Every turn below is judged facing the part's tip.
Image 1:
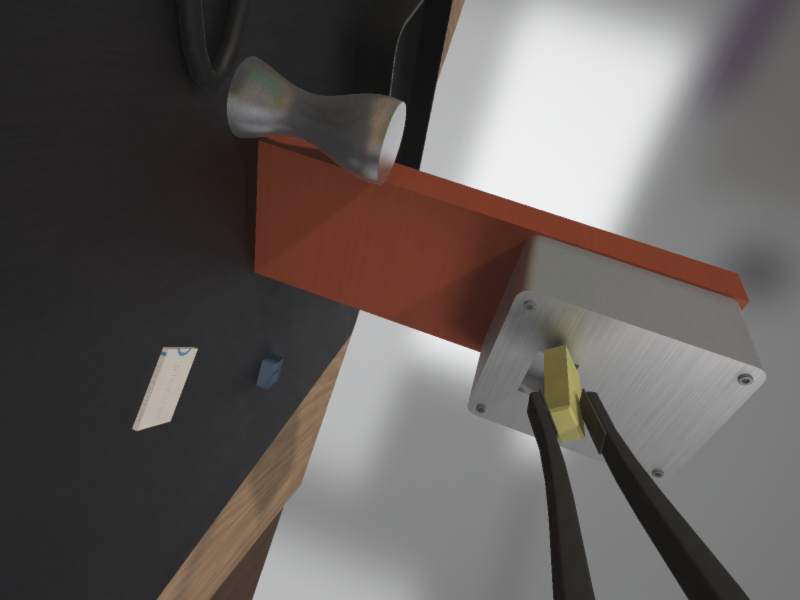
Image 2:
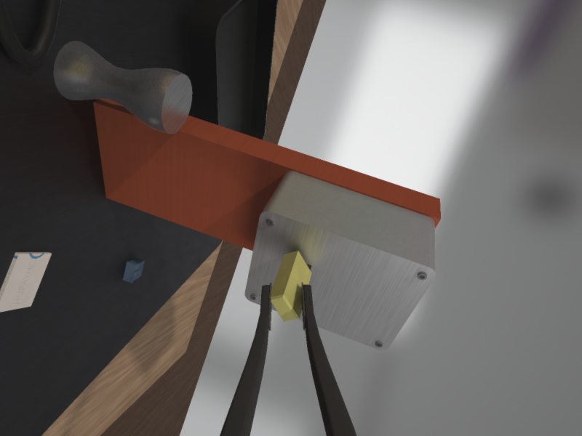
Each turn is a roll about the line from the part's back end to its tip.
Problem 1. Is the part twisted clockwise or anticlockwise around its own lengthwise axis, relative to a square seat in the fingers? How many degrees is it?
Clockwise, 28°
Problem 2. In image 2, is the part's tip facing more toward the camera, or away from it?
Away
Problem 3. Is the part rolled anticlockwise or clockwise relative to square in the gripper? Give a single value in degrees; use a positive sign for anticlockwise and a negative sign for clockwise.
-28
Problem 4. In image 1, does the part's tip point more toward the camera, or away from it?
Away
